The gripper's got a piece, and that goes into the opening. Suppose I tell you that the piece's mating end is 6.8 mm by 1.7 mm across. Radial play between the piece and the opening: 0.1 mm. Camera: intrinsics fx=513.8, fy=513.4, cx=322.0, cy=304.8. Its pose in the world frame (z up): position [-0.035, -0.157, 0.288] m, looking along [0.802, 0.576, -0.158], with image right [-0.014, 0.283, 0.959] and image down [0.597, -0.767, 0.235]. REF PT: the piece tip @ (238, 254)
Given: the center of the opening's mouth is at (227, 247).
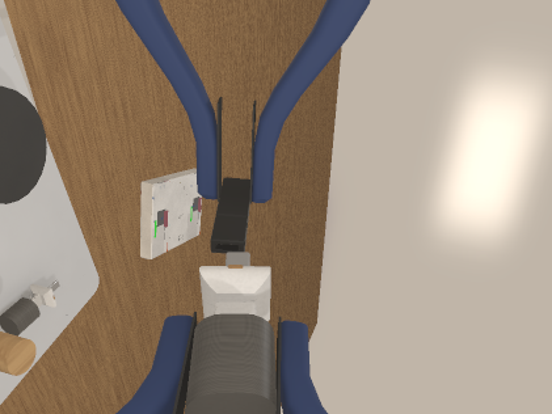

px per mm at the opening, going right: 3.5
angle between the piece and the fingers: 4°
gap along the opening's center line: 2.7 mm
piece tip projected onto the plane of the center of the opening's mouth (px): (238, 249)
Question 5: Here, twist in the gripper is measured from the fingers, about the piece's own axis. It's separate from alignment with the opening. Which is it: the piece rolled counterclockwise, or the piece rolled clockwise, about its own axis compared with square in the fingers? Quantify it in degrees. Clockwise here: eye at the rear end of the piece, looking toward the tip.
counterclockwise, 2°
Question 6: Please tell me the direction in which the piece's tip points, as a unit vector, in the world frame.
[0.18, 0.91, -0.37]
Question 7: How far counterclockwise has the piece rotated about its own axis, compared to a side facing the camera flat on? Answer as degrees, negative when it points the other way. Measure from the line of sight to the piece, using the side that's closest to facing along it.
+3
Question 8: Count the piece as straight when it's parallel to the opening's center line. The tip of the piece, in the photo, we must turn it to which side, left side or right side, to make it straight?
right
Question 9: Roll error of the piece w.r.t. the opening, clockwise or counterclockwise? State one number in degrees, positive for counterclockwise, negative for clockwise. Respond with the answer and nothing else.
+2
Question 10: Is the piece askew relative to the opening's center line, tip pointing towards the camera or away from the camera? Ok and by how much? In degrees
towards, 3°
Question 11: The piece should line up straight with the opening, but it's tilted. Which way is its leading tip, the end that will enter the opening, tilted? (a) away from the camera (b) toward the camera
b
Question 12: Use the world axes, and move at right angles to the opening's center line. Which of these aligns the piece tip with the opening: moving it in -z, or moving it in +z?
-z
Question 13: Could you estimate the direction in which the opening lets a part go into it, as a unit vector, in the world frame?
[0.23, 0.92, -0.32]
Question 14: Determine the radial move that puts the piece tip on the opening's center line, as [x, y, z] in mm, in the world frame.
[-0.6, -0.9, -3.0]
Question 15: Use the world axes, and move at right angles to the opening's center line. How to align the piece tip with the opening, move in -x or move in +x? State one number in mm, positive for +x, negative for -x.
-0.6
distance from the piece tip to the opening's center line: 3.2 mm
